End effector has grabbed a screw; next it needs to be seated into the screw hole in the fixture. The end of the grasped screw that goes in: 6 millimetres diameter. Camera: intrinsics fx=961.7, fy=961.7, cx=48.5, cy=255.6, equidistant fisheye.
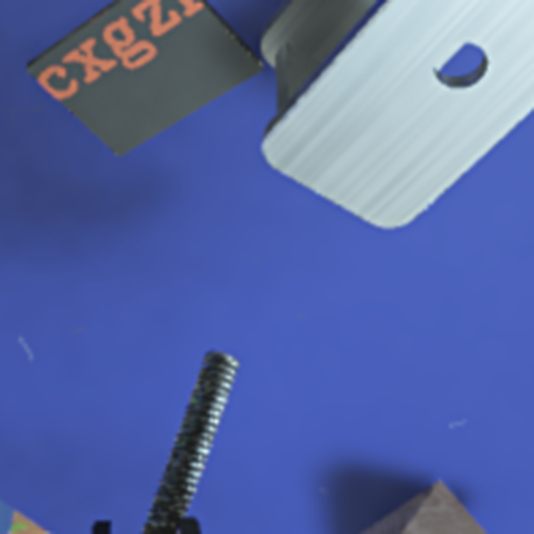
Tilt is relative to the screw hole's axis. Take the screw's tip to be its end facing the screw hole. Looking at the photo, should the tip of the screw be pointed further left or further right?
It should be pointed further left.
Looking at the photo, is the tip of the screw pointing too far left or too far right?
It's pointing too far right.
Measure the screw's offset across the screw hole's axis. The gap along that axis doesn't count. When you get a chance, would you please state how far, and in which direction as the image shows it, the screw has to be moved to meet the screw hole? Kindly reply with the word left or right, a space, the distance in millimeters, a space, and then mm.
right 37.2 mm
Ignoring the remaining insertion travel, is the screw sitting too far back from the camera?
Yes.
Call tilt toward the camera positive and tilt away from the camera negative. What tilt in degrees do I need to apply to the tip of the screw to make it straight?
-15.1°
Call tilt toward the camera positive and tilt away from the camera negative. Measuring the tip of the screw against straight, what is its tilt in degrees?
+15.1°
